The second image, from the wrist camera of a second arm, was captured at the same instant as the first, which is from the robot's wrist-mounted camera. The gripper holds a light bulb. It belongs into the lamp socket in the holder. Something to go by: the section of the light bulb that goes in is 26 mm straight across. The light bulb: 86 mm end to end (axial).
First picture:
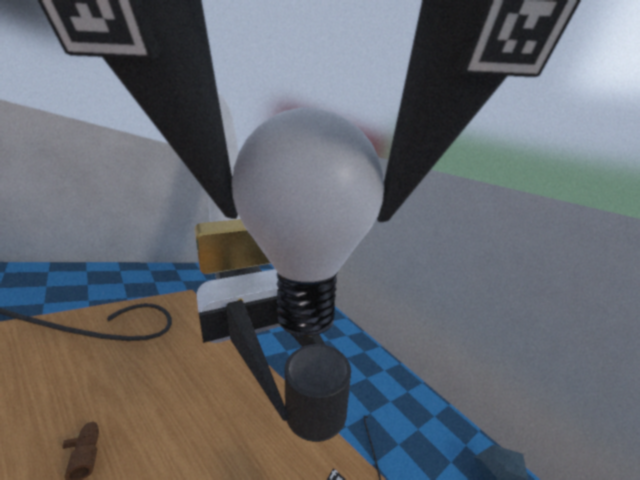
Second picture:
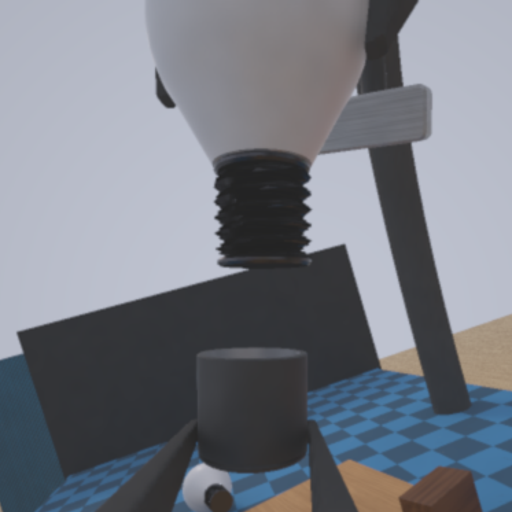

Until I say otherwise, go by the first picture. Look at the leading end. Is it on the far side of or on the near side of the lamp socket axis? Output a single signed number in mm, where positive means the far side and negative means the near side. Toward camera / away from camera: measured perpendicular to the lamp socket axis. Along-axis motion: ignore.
4.2
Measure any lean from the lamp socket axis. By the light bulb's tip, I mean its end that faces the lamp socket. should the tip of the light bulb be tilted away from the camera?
yes
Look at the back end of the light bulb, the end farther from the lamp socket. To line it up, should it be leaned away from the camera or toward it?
Toward it
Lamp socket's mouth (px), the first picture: (317, 367)
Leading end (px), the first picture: (306, 319)
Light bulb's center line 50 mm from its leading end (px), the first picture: (308, 210)
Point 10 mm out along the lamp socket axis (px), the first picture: (318, 350)
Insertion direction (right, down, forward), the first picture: [-0.04, 0.93, 0.37]
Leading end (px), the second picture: (264, 266)
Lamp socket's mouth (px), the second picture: (253, 352)
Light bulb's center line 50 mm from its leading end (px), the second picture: (260, 69)
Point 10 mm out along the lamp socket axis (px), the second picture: (252, 317)
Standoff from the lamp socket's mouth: 23.9 mm
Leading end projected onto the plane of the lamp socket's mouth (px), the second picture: (264, 355)
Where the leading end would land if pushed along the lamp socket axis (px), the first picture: (305, 360)
